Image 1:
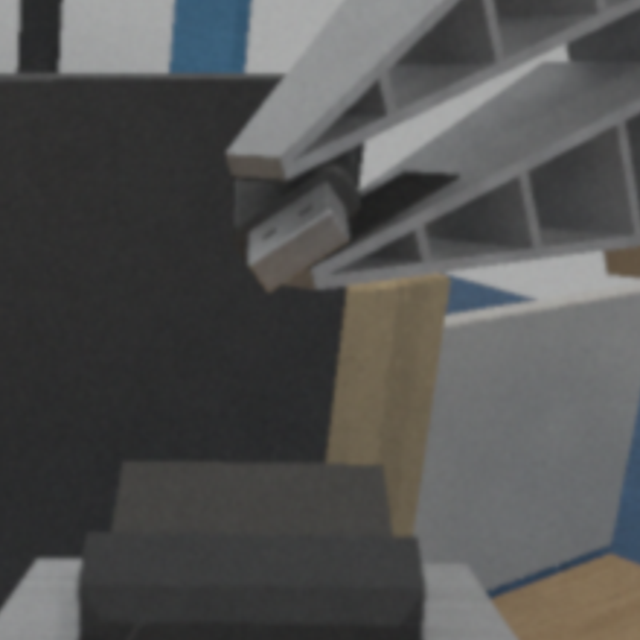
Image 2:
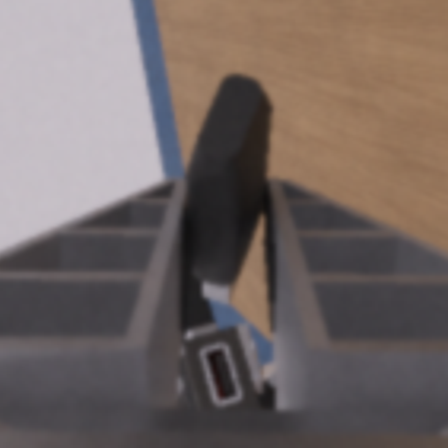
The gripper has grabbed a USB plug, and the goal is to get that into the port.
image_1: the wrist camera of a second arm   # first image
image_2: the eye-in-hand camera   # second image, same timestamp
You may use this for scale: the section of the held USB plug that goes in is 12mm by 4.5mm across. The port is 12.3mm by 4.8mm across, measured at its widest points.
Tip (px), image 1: (298, 252)
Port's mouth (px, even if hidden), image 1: (252, 533)
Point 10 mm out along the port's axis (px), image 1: (252, 478)
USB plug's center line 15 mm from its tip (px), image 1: (296, 213)
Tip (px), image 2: (228, 269)
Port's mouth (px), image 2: (220, 373)
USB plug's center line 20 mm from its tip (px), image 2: (229, 212)
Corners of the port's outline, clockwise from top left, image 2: (204, 352), (223, 346), (238, 396), (218, 402)
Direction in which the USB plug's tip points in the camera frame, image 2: [0.00, 0.51, 0.86]
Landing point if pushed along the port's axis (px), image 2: (227, 395)
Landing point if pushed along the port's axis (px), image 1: (314, 534)

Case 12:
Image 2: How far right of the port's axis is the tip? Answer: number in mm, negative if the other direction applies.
1.4

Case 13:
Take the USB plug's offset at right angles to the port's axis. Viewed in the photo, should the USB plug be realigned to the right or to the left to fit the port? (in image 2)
Left

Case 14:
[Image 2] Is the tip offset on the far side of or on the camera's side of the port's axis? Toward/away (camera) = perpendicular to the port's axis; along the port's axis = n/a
Camera's side

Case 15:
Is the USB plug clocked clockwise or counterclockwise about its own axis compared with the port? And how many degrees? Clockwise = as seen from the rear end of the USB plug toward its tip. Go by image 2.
35° clockwise

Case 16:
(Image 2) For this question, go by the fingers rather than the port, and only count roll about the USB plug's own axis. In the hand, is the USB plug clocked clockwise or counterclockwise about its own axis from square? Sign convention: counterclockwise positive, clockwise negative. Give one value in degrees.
-19

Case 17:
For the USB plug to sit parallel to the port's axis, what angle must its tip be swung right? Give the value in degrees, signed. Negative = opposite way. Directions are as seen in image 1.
0
